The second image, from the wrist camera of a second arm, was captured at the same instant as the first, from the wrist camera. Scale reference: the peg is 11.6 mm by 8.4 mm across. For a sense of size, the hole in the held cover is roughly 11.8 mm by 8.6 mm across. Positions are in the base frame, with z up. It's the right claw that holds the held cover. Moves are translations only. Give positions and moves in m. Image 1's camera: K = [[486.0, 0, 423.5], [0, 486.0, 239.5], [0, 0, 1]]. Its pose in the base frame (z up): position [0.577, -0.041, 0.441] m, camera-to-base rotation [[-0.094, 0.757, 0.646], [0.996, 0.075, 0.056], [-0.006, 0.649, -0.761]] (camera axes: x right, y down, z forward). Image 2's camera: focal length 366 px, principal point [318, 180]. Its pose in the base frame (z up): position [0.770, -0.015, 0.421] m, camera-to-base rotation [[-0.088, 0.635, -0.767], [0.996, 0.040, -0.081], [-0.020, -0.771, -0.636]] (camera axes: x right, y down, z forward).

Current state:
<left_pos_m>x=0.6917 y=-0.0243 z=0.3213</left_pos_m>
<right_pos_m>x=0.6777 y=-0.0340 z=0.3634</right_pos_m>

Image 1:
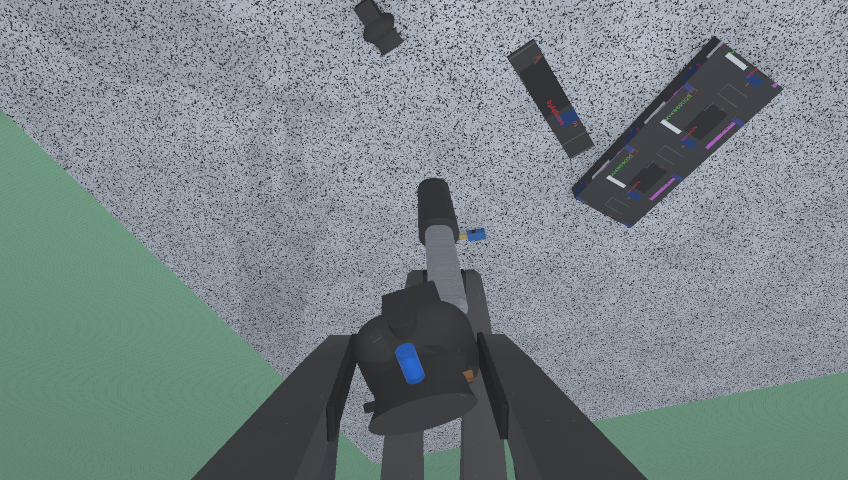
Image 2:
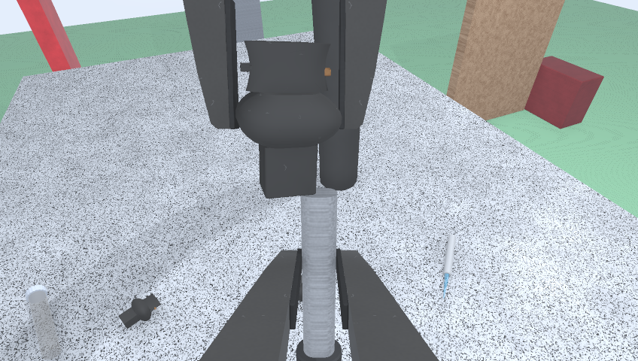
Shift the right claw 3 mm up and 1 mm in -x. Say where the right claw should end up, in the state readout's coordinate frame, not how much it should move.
x=0.6767 y=-0.0340 z=0.3664
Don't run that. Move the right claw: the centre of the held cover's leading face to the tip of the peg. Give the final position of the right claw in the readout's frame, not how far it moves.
x=0.6786 y=-0.0237 z=0.3631
